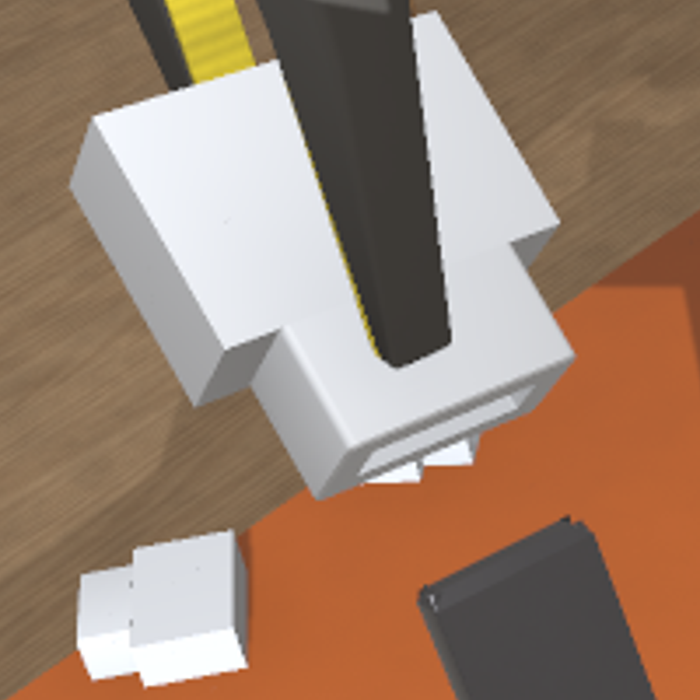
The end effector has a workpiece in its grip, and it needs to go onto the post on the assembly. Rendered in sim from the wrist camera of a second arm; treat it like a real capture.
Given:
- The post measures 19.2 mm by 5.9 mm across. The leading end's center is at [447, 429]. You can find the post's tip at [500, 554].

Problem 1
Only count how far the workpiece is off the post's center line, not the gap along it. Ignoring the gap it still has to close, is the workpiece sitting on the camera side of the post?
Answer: Yes
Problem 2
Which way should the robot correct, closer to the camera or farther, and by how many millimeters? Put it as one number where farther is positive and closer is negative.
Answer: +6.0 mm
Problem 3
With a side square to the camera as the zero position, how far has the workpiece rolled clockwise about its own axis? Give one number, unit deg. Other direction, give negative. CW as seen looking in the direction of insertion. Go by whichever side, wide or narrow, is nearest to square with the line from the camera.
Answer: -27
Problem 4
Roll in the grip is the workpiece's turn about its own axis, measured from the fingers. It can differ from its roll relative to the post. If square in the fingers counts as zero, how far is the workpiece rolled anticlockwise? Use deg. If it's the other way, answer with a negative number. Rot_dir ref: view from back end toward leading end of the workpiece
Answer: 12
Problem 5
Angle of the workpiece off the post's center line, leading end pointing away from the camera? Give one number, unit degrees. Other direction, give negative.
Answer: -29
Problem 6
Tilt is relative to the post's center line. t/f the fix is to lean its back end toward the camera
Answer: true
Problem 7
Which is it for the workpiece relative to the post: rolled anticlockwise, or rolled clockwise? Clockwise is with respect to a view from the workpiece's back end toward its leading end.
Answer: anticlockwise
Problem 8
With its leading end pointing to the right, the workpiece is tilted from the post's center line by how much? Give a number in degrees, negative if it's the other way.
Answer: 8
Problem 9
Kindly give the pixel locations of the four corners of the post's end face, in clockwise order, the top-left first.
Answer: [414, 588], [565, 513], [585, 521], [432, 598]
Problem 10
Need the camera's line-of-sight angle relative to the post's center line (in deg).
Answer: 71
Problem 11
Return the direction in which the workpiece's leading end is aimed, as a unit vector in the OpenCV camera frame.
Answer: [0.50, 0.86, -0.07]
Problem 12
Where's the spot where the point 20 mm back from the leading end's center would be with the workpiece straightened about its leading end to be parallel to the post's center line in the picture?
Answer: [373, 241]
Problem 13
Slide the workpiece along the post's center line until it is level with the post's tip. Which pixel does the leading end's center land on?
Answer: [504, 573]
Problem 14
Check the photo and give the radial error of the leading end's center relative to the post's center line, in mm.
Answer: 6.0
